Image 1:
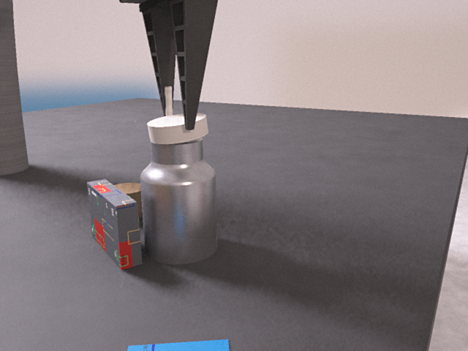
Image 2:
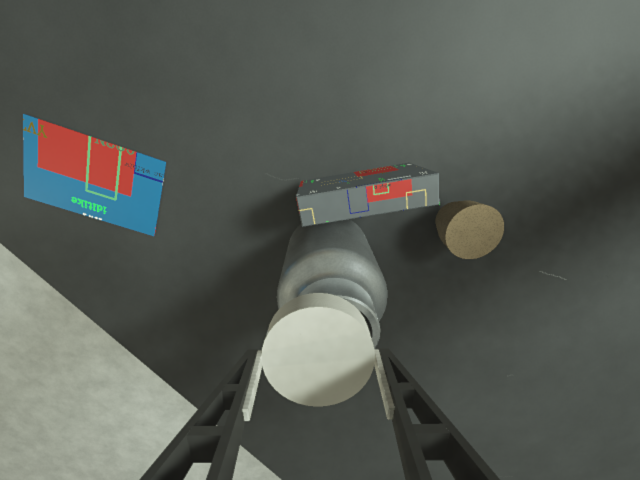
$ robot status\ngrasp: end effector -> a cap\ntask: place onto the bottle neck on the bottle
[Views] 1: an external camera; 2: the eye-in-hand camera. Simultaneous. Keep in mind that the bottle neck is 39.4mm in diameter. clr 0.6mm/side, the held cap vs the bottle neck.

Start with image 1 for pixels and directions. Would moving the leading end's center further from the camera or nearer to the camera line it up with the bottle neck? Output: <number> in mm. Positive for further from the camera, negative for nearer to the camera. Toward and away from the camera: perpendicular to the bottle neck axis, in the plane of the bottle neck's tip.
7.2

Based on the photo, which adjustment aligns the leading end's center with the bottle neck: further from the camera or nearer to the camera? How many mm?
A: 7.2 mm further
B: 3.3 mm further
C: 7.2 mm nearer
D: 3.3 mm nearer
A

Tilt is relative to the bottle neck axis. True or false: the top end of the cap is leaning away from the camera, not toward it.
False

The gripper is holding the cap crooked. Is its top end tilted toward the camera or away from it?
toward

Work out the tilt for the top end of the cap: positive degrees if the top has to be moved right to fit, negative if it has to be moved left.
+7°

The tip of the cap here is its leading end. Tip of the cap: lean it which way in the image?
Left
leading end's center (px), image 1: [179, 136]
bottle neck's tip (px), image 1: [176, 138]
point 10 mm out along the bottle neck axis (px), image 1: [176, 125]
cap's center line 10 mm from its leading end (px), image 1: [177, 123]
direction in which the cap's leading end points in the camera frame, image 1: [0.12, 0.94, 0.33]
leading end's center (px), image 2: [318, 339]
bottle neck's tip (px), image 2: [335, 335]
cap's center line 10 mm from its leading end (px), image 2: [318, 354]
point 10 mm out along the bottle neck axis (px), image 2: [336, 352]
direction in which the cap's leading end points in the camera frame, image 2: [-0.01, -0.23, 0.97]
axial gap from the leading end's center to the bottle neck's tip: 2.9 mm
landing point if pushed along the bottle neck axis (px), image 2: [318, 335]
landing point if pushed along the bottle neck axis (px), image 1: [179, 140]

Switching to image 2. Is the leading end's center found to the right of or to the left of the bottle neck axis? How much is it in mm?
7.5 mm left

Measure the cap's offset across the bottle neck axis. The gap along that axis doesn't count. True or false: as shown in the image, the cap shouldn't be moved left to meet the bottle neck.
True
